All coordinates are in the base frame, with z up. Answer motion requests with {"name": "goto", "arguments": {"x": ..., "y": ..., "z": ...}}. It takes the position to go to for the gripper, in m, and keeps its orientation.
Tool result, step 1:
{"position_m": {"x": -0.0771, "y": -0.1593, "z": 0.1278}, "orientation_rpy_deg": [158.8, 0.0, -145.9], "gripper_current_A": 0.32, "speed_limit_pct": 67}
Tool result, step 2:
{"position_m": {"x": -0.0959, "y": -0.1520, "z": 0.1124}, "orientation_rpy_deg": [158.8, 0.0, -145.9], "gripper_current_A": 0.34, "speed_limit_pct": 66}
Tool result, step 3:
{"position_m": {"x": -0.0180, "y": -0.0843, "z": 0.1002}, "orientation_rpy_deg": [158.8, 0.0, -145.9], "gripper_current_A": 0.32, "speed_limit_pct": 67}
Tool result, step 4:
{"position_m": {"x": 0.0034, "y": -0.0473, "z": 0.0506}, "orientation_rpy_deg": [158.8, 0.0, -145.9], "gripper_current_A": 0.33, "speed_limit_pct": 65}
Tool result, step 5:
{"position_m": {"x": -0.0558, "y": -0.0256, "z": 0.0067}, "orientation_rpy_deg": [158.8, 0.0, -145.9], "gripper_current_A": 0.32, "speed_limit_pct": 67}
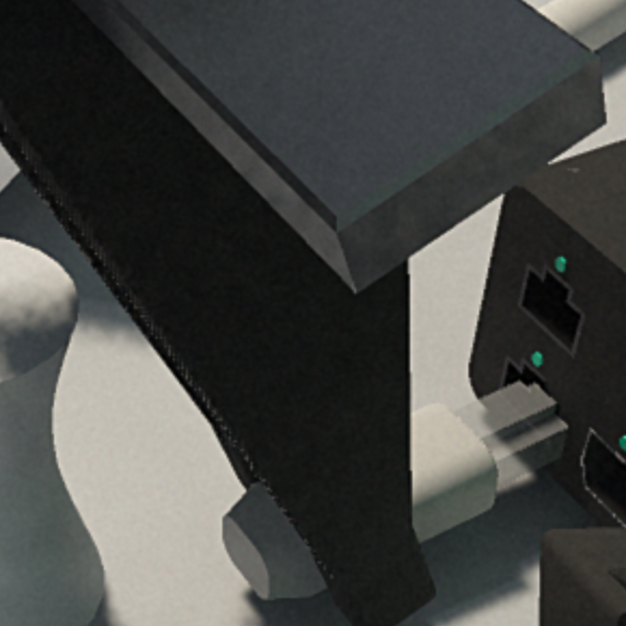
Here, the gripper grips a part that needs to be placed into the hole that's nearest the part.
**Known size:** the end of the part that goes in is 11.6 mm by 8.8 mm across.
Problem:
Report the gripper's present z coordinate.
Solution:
0.0067
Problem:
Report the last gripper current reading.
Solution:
0.32 A
